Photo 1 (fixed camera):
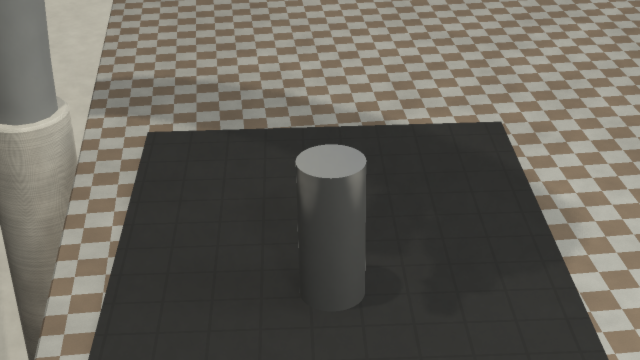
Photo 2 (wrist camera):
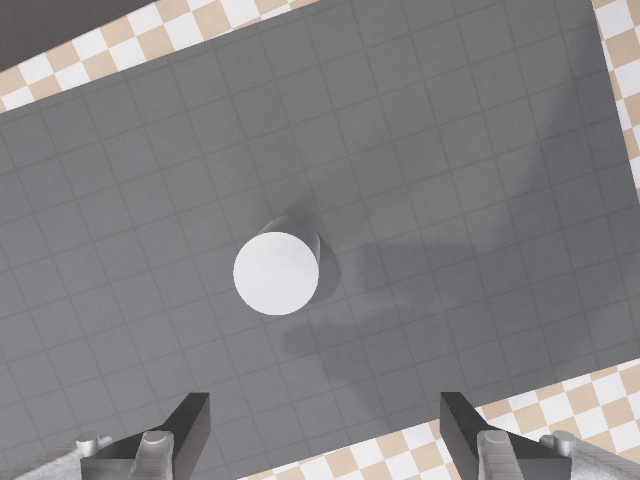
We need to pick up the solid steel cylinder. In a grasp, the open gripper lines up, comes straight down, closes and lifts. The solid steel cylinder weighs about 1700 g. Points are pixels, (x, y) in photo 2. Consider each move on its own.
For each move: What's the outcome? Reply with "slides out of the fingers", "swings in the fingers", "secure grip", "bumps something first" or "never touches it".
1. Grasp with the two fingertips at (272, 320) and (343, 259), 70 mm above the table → slides out of the fingers
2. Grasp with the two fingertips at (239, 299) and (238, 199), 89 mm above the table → slides out of the fingers
